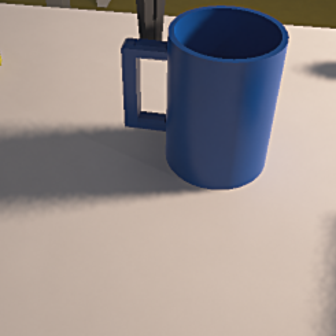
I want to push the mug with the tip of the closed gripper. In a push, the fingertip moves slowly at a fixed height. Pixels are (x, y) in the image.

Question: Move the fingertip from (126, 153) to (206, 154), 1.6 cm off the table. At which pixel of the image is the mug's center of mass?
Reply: (209, 104)

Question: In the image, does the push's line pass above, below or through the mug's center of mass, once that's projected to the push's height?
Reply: Below it

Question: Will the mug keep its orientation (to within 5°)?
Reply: No
